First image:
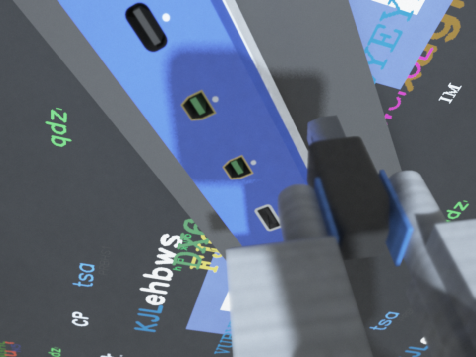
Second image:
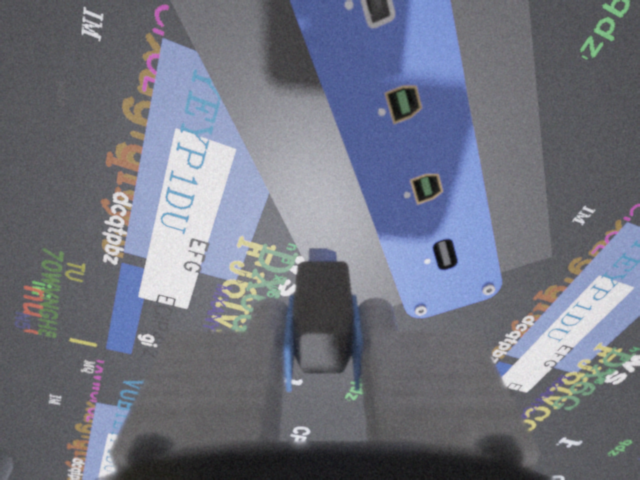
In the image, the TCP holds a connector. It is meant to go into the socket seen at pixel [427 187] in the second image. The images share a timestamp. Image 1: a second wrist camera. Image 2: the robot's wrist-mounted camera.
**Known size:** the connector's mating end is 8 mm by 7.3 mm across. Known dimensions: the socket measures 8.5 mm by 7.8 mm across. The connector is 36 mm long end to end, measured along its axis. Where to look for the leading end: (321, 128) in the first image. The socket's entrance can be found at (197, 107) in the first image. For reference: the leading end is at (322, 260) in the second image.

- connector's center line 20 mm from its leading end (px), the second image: (322, 304)
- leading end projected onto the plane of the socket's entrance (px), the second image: (318, 206)
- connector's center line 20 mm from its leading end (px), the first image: (341, 183)
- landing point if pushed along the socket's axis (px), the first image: (303, 79)
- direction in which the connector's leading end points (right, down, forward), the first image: [-0.08, -0.71, 0.70]
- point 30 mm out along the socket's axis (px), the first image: (191, 160)
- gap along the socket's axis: 29.7 mm

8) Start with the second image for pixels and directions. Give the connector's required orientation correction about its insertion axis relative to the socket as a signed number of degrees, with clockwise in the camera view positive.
-21.2°

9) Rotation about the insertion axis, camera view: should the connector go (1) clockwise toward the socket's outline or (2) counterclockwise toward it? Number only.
2

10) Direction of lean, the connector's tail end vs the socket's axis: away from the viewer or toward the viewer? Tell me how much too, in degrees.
7.3 degrees toward

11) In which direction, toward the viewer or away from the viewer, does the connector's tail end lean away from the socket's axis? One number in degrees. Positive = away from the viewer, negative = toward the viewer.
-7.3
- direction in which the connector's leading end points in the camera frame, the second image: [0.00, -0.46, 0.89]
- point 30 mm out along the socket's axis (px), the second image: (455, 239)

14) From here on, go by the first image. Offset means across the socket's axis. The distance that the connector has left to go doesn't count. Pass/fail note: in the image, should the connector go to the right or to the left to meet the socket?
To the left
